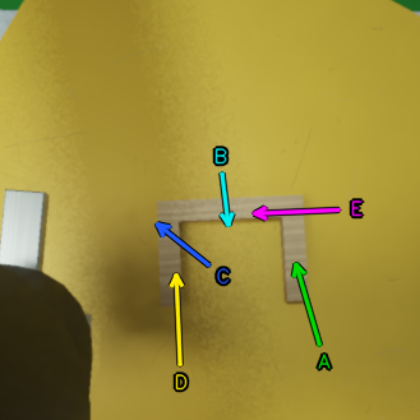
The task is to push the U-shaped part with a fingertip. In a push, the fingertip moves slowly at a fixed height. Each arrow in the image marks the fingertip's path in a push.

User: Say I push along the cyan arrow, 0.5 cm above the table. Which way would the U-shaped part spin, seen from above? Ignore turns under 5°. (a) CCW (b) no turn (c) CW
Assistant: b
